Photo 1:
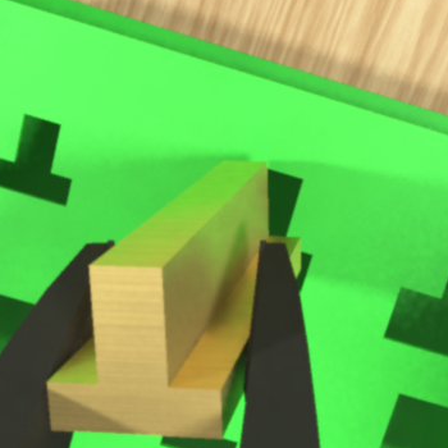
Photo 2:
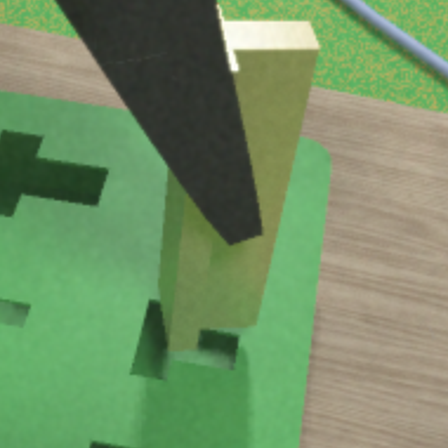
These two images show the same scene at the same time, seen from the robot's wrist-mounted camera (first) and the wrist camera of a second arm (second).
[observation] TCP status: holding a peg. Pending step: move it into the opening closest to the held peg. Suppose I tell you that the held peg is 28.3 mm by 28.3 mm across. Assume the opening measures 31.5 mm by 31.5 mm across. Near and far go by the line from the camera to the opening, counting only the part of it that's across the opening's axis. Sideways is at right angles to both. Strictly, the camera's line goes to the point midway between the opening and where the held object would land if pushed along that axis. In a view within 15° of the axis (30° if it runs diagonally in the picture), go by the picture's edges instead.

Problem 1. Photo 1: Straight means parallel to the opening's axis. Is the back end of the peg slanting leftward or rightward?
It slants leftward.
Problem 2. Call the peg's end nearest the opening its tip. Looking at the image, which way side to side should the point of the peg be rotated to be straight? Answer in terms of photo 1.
Left
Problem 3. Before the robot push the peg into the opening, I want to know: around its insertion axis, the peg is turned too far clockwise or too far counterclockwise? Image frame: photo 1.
Too far counterclockwise
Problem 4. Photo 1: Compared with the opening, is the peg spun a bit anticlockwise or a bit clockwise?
anticlockwise
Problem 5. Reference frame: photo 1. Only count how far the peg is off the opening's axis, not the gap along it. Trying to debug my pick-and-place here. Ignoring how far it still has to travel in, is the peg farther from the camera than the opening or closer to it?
Closer
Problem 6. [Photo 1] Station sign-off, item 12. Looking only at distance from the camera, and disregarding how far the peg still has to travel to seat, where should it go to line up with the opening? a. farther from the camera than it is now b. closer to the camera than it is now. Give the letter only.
a
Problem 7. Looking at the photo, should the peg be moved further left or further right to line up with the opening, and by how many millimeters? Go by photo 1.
Further right, 4.9 mm
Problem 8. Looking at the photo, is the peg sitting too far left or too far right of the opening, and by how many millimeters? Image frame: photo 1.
Too far left, 4.9 mm
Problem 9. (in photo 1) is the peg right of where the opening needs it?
no
